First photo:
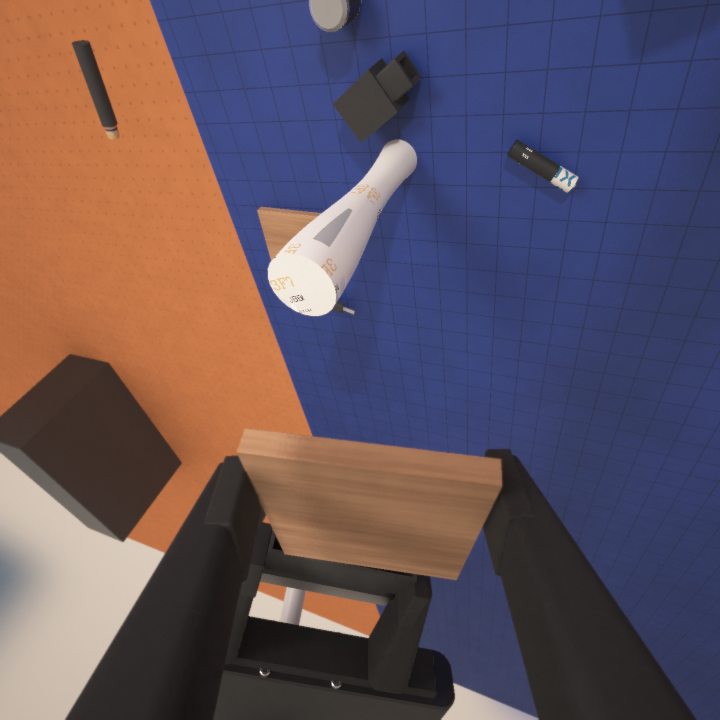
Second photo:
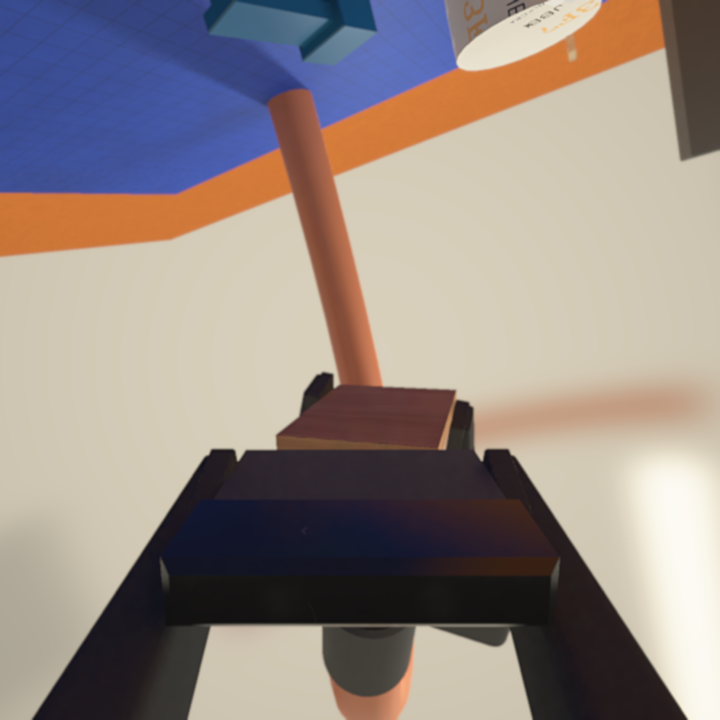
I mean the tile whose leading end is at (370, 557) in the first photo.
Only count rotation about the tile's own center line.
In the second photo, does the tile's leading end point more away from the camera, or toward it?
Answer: Toward

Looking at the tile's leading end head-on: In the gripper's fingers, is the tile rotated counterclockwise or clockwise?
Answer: Counterclockwise

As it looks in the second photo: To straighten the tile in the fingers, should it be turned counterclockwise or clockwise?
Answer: Clockwise

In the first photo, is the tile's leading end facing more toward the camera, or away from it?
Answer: Away
